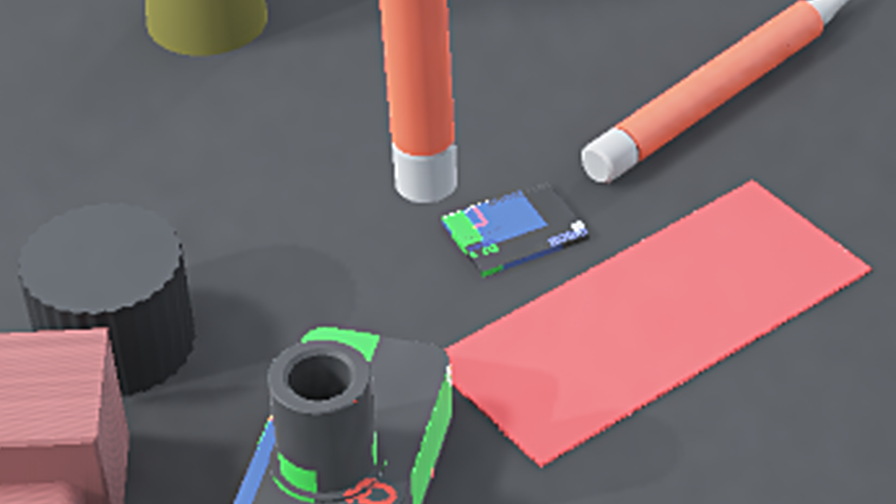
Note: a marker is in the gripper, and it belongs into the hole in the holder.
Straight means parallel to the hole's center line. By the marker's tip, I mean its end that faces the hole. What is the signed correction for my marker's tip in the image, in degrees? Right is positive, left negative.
-2°

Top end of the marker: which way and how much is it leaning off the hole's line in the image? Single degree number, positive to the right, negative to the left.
-2°

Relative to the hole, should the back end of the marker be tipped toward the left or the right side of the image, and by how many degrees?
Toward the right side, 2 degrees

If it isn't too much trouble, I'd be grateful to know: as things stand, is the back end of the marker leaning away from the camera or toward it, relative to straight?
Away

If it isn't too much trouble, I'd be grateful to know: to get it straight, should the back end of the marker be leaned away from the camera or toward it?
Toward

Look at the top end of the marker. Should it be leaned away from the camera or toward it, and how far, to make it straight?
Toward the camera, 2 degrees

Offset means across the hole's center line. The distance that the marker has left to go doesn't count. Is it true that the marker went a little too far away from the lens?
No

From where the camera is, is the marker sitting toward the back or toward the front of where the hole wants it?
front

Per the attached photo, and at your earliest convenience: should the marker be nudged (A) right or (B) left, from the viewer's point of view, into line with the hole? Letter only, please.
B

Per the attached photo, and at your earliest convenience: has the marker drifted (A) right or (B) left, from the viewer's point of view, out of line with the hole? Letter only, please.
A

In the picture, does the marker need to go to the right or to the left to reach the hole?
It needs to go to the left.
